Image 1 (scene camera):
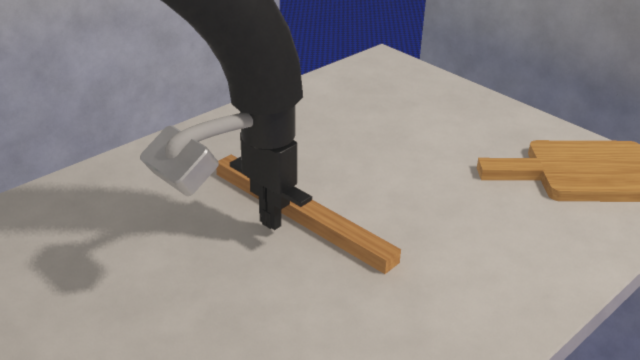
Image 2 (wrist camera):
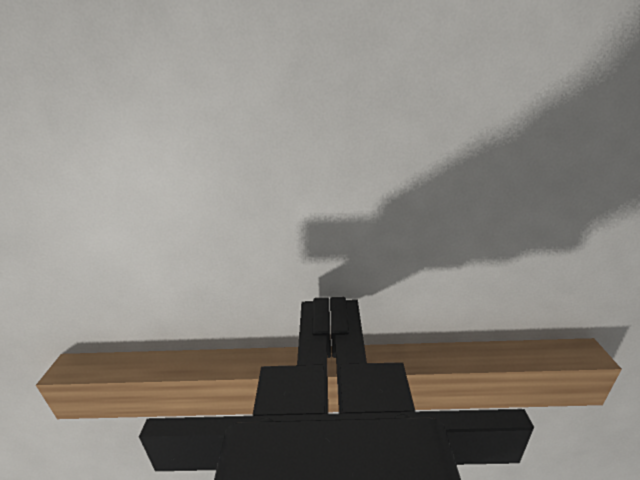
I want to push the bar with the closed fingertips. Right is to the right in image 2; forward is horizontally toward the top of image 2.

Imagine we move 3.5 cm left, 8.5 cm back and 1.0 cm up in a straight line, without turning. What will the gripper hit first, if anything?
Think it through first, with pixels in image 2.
Path of the gripper's tip: (329, 309) to (255, 458)
Height above the table: 0.9 cm to 1.9 cm
After 2.5 cm, a finger hits the bar at (304, 368).
Answer: The bar
